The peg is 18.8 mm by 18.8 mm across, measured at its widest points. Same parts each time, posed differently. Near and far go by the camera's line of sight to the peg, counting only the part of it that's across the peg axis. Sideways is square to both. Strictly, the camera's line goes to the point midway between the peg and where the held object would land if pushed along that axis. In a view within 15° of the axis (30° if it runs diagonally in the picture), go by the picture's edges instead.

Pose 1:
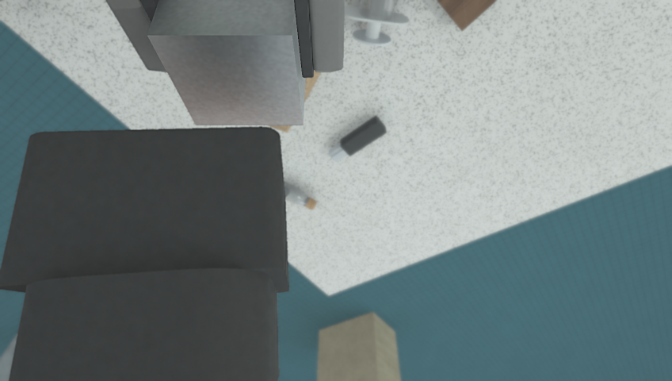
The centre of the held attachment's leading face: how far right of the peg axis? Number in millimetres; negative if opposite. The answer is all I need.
-4.3
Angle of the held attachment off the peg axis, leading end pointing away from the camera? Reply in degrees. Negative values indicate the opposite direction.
-5
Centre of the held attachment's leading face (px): (188, 174)
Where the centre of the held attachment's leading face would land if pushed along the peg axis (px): (204, 97)
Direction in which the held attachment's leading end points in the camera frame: [-0.08, -0.94, 0.34]

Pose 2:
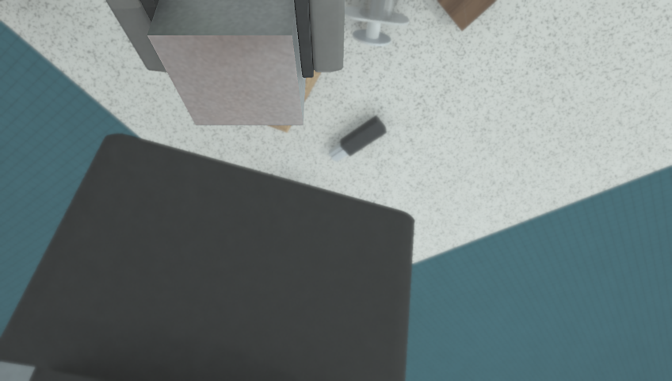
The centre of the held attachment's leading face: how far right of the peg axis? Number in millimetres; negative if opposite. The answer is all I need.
4.9
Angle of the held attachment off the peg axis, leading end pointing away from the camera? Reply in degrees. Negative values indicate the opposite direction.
-3
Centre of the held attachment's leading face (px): (257, 225)
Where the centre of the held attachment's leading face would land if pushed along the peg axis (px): (274, 64)
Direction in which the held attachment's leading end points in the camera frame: [0.15, -0.88, 0.45]

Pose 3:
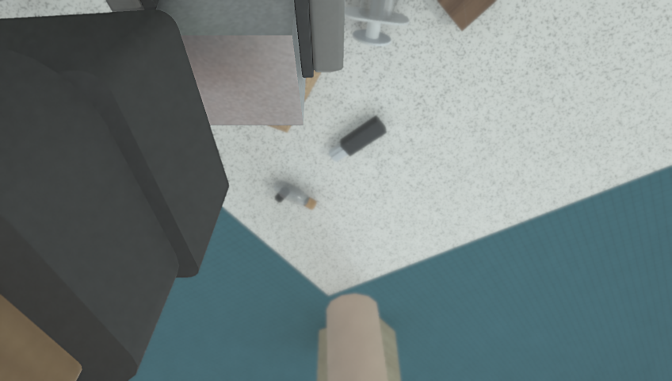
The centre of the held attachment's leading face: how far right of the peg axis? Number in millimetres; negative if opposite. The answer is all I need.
-14.6
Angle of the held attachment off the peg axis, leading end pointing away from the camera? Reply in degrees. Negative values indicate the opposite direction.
18
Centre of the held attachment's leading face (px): (110, 120)
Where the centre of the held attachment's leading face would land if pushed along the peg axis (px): (128, 69)
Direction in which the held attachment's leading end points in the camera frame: [0.02, -0.66, 0.75]

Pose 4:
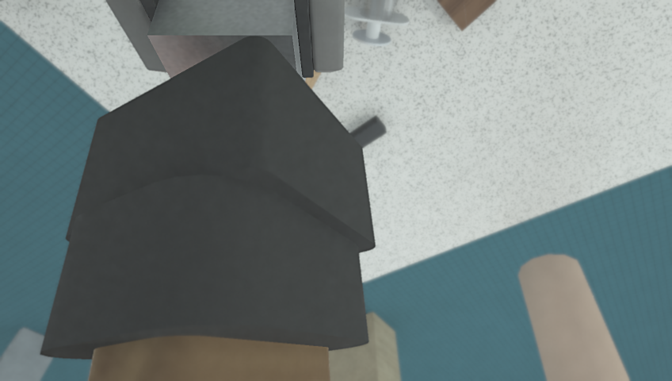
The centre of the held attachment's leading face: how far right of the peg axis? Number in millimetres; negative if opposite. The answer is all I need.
2.0
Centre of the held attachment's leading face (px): (243, 137)
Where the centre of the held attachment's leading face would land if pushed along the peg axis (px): (250, 86)
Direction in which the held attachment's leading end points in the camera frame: [-0.08, -0.88, 0.46]

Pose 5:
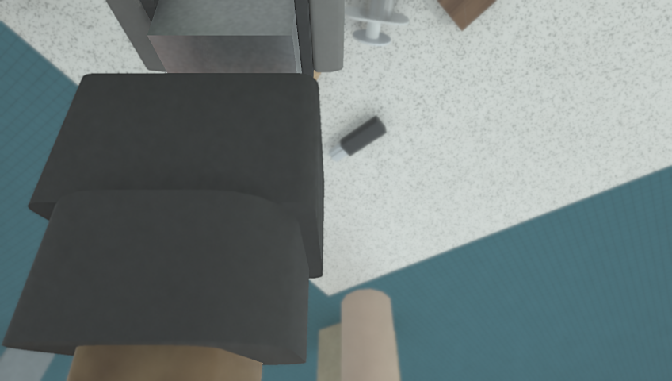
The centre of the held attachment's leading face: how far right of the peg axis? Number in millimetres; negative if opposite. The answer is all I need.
0.0
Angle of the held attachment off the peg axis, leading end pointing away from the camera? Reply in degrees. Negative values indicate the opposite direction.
0
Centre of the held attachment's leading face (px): (227, 142)
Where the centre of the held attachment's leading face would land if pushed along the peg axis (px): (236, 86)
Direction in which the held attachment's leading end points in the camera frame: [0.00, -0.89, 0.46]

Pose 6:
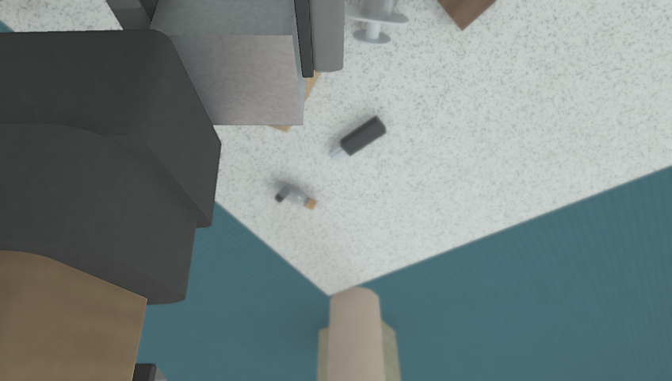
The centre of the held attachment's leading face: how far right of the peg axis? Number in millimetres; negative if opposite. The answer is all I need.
-15.7
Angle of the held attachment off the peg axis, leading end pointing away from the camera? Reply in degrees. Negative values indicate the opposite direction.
0
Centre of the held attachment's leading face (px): (114, 101)
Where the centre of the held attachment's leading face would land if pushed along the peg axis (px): (117, 91)
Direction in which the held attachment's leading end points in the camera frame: [-0.03, -0.90, 0.44]

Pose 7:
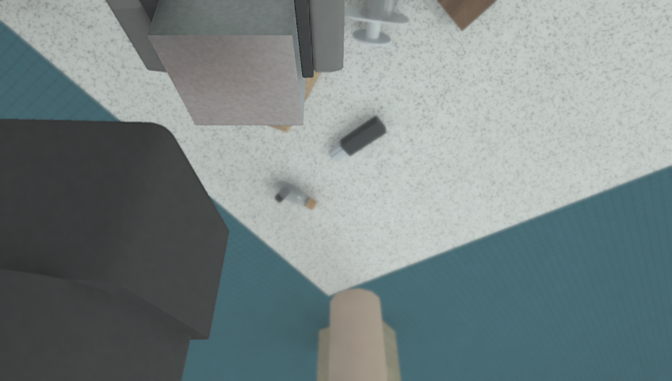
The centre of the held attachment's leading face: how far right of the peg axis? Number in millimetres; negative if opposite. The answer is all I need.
-13.2
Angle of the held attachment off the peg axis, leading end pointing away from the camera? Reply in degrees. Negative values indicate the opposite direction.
2
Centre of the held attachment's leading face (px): (104, 187)
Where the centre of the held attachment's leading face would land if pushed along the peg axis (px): (139, 81)
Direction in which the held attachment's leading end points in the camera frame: [0.03, -0.86, 0.51]

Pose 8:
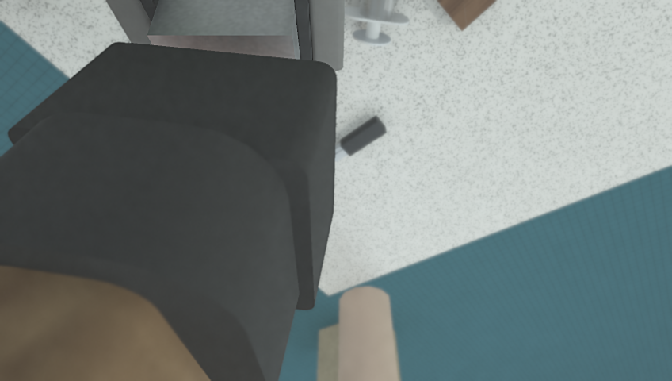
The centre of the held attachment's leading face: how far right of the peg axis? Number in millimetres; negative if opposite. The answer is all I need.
1.5
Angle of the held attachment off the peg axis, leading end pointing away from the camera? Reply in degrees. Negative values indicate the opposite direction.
12
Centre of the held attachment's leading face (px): (238, 143)
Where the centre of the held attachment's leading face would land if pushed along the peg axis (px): (248, 79)
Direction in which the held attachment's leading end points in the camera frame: [0.15, -0.73, 0.67]
